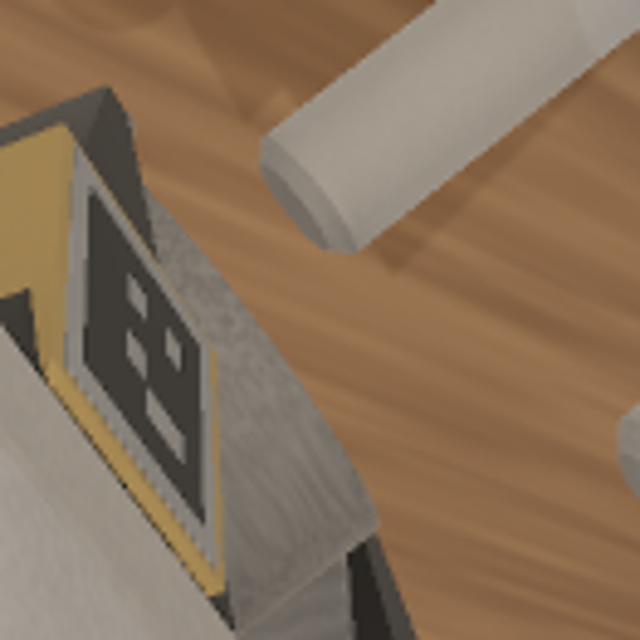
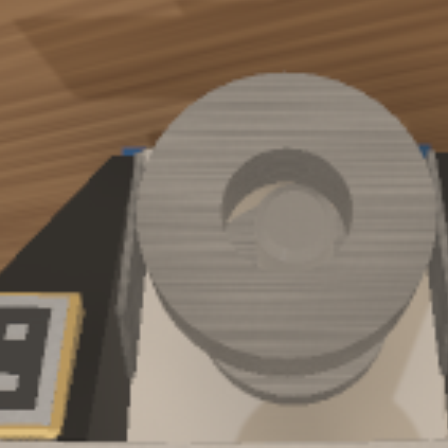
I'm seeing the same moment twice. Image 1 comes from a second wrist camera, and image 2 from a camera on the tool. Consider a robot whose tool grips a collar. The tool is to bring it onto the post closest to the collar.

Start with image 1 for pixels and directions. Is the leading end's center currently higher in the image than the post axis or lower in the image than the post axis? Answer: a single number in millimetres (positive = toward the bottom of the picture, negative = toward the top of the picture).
4.3
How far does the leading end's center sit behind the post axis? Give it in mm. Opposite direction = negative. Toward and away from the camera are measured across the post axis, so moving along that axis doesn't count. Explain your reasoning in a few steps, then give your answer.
Image 1: leading end at (230,335), post at (293,207)
Image 2: leading end at (285,240), post at (294,220)
Let g be the gap along the axis, d the offset away from image 1's camera, and s the offset downward in image 1
s ≈ 4.3 mm
In image 1 it looks 8.8 mm out along the axis: 0.98 g + 0.18 d = 8.8
In image 2 it looks -2.4 mm out along the axis: 0.28 g + 0.73 d - 0.62 s = -2.4
Solving: g = 9.6 mm, d = -3.3 mm
=> -3.3
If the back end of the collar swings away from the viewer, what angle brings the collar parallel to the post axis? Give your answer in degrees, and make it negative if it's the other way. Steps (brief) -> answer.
If it were straight, the collar would be seen about 84° from end-on
It's seen about 84° from end-on
Its back end leans 84 - 84 = 0°
=> 0
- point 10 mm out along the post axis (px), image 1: (183,293)
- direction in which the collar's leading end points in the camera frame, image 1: [0.80, -0.59, 0.12]
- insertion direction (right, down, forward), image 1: [0.78, -0.61, 0.12]
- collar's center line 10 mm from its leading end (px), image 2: (286,214)
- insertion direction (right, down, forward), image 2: [0.00, 0.35, 0.94]
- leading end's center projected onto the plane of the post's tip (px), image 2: (285,260)
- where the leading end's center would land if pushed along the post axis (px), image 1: (338,250)
